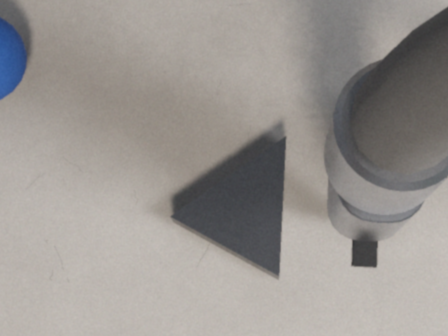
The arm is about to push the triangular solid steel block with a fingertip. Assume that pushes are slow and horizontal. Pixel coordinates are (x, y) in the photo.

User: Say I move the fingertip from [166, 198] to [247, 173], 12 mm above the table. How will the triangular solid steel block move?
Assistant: It slides, and turns clockwise by about 10° (seen from above).
